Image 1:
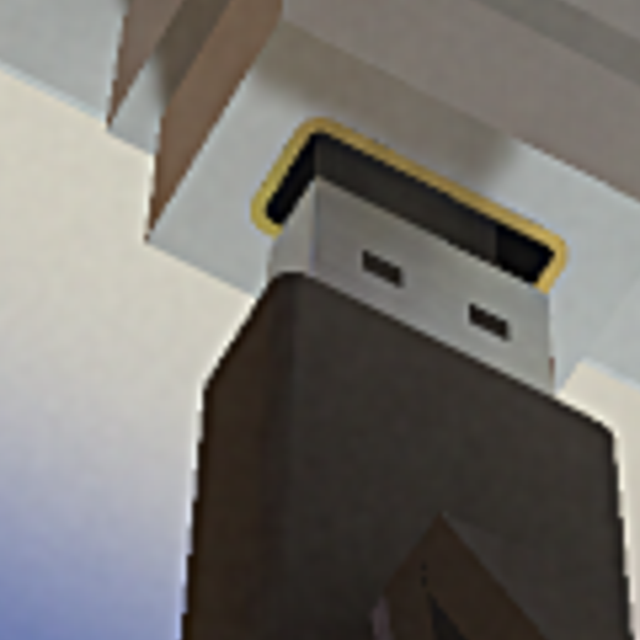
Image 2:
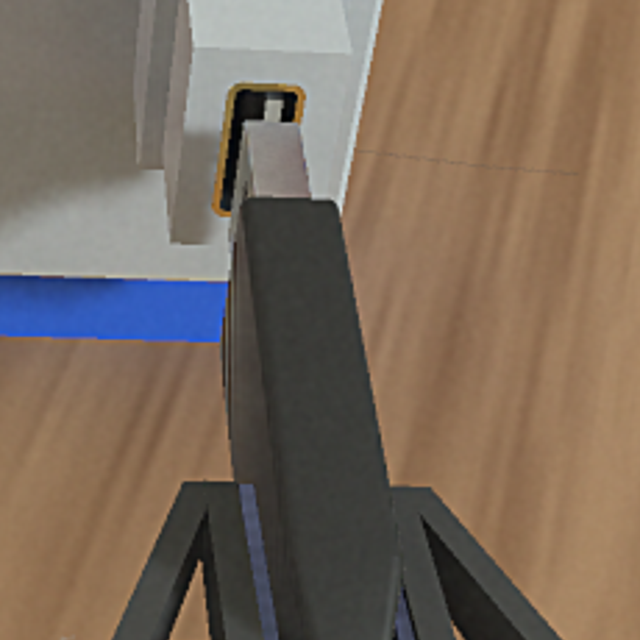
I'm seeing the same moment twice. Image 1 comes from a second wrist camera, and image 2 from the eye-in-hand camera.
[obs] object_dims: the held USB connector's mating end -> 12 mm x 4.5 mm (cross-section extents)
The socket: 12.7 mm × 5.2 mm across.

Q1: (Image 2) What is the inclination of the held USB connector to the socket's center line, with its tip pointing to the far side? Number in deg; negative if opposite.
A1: 0

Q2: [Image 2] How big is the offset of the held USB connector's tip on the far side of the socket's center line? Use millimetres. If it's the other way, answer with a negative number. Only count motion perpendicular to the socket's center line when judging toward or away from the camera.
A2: 0

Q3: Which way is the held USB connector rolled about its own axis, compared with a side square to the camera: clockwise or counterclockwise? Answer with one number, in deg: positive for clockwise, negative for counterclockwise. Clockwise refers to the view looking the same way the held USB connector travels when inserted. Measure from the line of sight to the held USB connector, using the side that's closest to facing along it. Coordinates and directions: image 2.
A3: 14
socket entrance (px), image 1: [409, 232]
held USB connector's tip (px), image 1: [408, 273]
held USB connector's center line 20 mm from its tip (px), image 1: [409, 511]
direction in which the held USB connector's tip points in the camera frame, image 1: [0.08, -0.52, 0.85]
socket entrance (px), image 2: [257, 152]
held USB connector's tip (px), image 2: [262, 179]
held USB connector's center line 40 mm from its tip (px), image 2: [315, 548]
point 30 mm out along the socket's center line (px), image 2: [293, 405]
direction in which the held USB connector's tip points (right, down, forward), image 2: [-0.04, -0.69, 0.72]
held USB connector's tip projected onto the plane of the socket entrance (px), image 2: [258, 152]
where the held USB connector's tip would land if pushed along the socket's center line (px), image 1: [408, 234]
